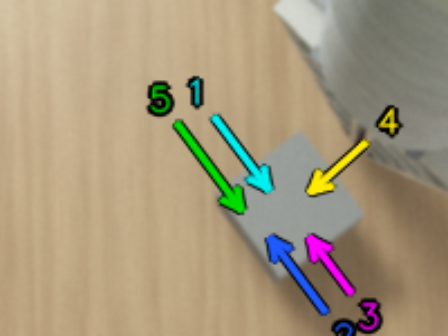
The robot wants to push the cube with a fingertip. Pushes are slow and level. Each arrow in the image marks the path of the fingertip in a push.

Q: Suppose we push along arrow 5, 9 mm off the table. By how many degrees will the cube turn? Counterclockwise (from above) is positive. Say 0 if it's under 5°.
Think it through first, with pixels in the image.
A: The push goes from (177, 124) to (240, 209).
In the image, it goes mostly down.
The center of mass is at (288, 209).
The push's line passes left of the center of mass.
Pushing down, left of the center of mass, turns it counterclockwise.
Answer: 22
